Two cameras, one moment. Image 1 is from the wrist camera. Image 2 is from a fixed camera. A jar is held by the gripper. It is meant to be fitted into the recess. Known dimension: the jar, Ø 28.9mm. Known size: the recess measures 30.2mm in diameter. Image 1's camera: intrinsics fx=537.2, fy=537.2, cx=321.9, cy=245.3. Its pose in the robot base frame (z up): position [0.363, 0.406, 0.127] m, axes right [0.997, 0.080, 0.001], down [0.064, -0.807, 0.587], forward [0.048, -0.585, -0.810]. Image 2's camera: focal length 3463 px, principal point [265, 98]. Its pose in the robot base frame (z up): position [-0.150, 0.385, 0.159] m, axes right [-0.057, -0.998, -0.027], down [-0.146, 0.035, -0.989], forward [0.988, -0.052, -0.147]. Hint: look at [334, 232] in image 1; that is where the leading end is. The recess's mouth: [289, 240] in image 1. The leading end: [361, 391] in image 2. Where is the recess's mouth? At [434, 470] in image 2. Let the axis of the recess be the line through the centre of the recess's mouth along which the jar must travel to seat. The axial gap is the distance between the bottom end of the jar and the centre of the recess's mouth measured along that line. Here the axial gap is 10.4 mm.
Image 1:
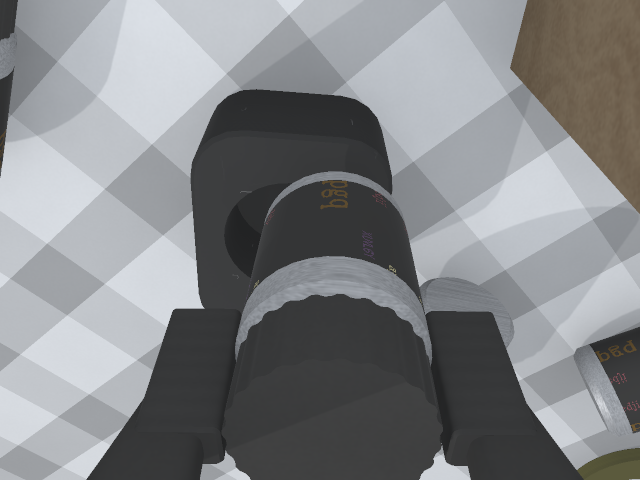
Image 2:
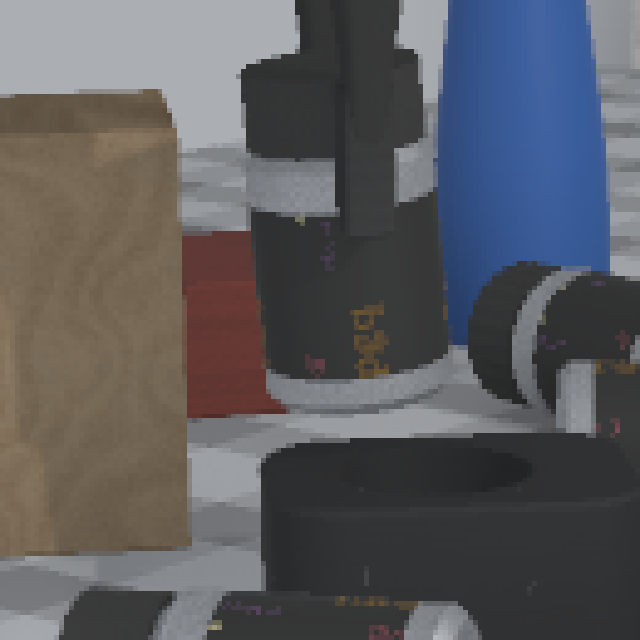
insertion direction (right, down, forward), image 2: [0.03, 0.99, 0.15]
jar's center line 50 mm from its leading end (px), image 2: [330, 74]
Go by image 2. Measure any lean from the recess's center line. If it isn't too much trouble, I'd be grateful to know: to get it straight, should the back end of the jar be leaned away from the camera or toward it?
Away
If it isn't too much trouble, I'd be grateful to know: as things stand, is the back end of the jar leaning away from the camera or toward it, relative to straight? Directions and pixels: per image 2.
Toward
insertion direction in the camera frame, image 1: [0.00, -0.59, 0.81]
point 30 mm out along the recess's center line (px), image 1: [281, 332]
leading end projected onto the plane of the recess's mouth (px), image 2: [362, 457]
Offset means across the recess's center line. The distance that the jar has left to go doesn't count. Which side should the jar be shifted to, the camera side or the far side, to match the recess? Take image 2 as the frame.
The camera side, 8.4 mm.
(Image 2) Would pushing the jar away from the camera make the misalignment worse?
Yes
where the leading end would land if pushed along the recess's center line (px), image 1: [333, 205]
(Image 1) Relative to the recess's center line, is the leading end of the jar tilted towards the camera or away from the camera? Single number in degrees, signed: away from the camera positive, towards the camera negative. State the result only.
+4
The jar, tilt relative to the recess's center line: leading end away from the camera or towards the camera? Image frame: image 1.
away
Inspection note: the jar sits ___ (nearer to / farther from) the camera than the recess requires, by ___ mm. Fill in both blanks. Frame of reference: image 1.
Nearer to, 9.7 mm
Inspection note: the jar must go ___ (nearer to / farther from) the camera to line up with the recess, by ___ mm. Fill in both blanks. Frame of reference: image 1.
Farther from, 9.7 mm
